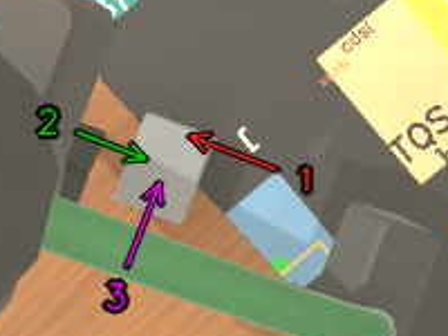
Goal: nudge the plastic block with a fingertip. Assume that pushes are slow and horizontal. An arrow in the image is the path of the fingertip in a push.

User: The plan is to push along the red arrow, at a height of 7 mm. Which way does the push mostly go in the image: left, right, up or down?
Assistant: left

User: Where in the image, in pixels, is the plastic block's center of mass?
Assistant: (165, 167)

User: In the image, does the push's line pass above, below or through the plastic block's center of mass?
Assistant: Above it

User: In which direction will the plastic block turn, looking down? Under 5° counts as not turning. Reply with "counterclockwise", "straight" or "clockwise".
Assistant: counterclockwise
